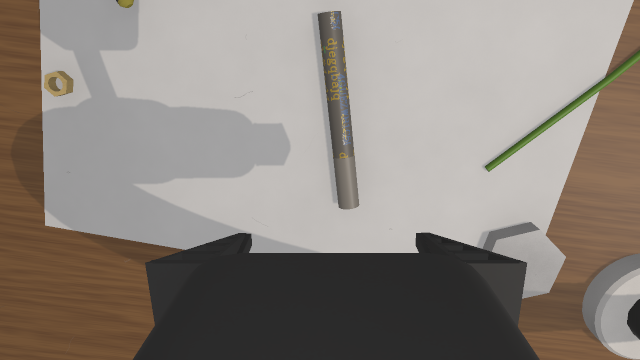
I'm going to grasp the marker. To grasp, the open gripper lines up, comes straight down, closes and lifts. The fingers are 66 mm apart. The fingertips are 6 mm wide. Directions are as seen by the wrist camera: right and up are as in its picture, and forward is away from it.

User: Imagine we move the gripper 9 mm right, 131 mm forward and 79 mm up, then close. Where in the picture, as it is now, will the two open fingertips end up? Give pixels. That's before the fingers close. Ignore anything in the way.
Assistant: (294, 104) and (386, 103)

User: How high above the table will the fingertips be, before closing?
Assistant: 7 mm

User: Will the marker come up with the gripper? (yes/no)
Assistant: yes

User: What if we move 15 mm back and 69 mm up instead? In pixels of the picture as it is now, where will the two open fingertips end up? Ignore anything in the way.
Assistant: (245, 57) and (425, 54)

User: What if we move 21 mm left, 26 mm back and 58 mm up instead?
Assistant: (177, 81) and (370, 78)
